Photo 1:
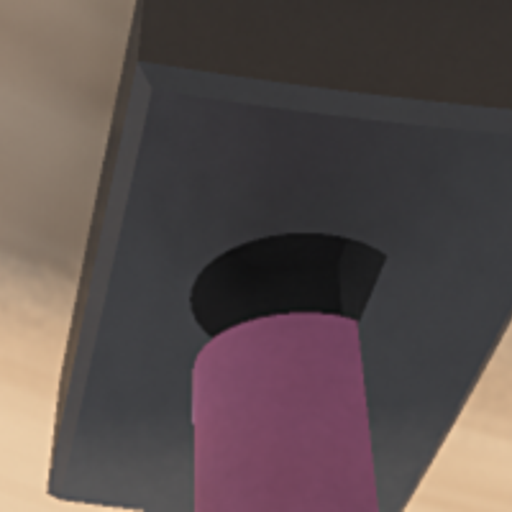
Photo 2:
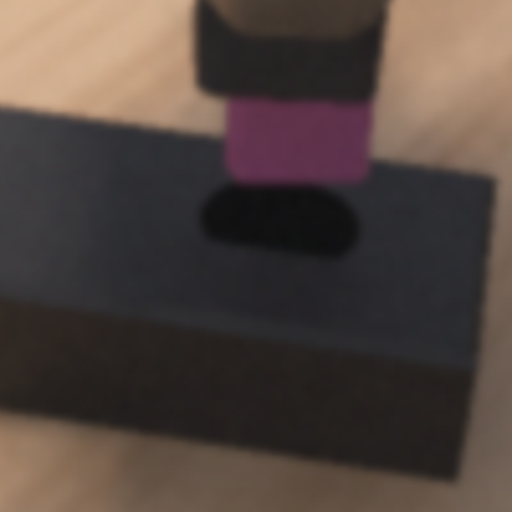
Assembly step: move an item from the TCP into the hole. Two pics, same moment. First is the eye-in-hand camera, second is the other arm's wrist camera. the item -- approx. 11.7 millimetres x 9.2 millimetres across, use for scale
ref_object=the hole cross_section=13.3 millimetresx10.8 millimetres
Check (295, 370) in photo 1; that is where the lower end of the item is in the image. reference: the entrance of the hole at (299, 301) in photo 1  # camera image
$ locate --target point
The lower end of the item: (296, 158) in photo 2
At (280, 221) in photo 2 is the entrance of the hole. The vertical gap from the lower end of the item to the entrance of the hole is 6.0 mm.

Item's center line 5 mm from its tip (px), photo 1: (300, 441)
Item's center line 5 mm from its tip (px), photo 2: (300, 106)
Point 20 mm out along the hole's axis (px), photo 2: (301, 7)
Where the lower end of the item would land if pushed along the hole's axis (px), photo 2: (290, 219)
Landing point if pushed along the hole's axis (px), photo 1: (292, 293)
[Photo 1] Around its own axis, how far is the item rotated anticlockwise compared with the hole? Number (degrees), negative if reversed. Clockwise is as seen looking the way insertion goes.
12
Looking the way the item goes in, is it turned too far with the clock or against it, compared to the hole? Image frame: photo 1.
Against it
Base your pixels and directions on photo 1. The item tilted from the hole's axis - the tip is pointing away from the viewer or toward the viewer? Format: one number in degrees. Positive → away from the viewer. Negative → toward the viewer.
-2
